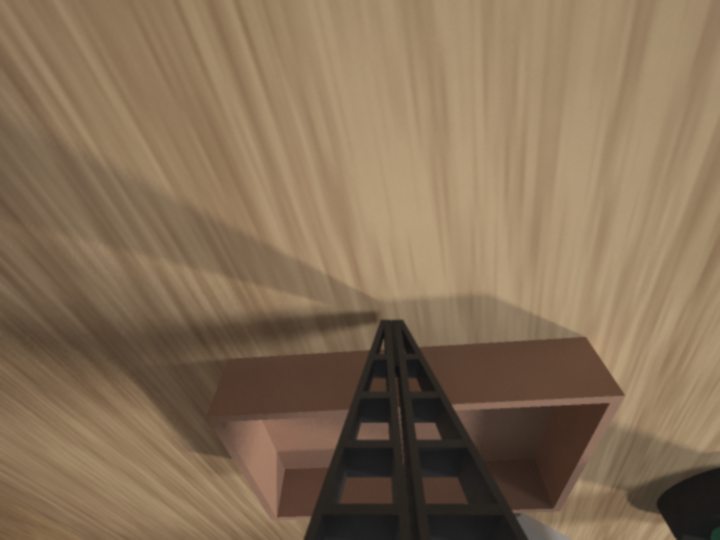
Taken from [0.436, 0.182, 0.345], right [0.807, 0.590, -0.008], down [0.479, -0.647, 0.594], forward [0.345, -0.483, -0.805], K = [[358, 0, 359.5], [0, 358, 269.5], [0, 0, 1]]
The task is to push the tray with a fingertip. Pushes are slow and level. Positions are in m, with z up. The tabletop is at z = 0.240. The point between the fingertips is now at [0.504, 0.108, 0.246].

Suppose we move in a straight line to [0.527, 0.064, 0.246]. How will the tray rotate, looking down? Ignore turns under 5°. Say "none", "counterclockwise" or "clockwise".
counterclockwise
